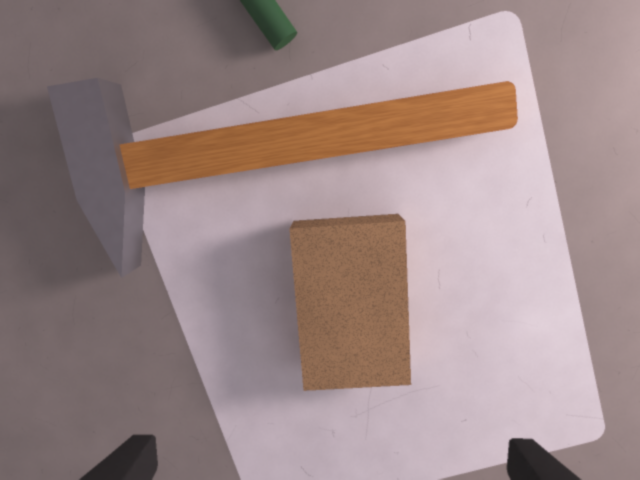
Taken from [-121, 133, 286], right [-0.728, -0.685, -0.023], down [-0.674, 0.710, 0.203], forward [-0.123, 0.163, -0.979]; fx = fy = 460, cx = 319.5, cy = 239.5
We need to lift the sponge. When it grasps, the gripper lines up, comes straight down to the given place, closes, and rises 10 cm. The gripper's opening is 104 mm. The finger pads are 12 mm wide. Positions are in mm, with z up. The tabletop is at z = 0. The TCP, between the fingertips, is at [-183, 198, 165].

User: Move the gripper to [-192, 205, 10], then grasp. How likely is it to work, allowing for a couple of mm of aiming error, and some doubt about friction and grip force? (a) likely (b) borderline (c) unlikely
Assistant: a
